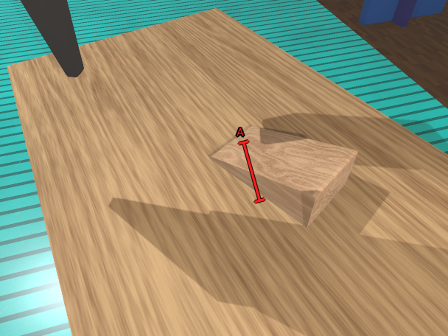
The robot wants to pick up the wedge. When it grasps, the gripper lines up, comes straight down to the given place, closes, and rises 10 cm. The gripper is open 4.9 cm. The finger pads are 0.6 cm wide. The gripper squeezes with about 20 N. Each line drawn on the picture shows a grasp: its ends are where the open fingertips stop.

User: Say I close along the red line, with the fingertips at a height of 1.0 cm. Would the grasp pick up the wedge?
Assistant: No
